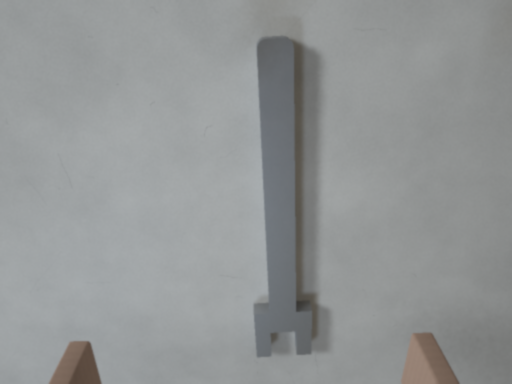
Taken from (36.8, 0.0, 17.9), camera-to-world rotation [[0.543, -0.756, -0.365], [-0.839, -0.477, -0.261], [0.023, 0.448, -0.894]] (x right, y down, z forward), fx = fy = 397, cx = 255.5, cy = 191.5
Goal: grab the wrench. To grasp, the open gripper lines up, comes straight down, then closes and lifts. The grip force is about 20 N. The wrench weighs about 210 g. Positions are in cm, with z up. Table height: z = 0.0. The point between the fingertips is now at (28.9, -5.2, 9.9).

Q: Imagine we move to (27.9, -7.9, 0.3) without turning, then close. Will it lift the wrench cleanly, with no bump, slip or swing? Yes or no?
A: Yes

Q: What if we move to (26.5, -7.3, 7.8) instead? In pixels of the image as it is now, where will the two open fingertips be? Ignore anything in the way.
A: (145, 377) and (382, 371)

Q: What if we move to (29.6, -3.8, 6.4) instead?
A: (102, 256) and (353, 251)

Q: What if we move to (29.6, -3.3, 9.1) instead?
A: (53, 302) and (360, 295)

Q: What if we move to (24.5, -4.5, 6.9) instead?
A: (61, 361) and (287, 355)

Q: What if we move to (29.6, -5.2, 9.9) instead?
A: (106, 352) and (420, 344)

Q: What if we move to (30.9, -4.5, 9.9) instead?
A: (103, 310) and (437, 302)
